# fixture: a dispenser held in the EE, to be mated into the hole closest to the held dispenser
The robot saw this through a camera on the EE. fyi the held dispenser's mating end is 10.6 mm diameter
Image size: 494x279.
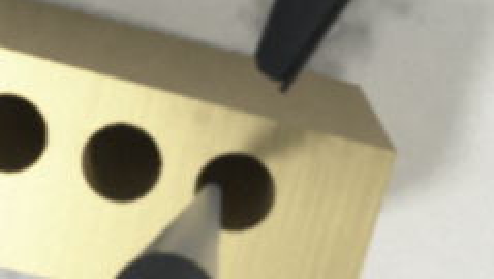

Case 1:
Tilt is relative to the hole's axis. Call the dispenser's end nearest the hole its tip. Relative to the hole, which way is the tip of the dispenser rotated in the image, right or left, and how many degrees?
Right, 4 degrees
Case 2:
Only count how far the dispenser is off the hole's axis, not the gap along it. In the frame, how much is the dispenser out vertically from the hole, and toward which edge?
1.9 mm, toward the top edge
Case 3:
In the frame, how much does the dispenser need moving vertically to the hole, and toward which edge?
1.9 mm, toward the bottom edge
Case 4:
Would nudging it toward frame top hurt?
Yes
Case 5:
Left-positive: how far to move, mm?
-3.0 mm
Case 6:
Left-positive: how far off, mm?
3.0 mm
